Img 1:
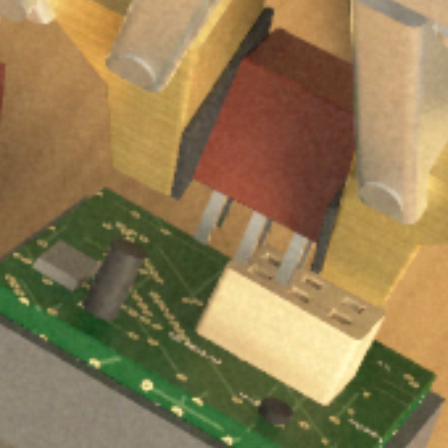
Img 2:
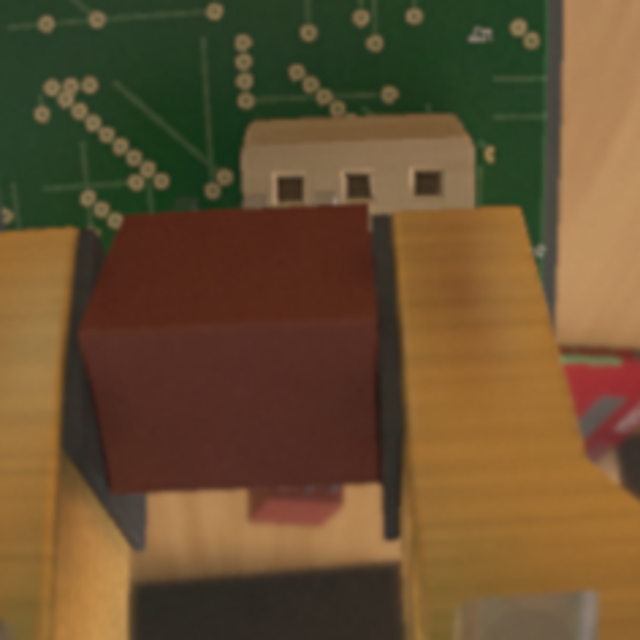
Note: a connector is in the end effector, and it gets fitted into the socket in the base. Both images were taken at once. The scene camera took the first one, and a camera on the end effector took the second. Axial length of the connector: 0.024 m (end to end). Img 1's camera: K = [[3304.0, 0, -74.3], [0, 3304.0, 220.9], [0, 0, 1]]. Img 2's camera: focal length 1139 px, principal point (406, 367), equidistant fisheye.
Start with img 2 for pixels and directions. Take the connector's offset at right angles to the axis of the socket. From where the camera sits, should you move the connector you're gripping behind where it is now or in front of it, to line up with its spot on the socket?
In front
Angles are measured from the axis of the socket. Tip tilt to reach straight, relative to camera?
6.9° away from the camera.
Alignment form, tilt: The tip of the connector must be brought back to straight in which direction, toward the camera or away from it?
The tip must be brought back 6.9° away from the camera.
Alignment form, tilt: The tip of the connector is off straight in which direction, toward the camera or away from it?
The tip is off straight by 6.9° toward the camera.
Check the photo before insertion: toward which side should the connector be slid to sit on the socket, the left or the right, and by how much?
The right, 8 mm
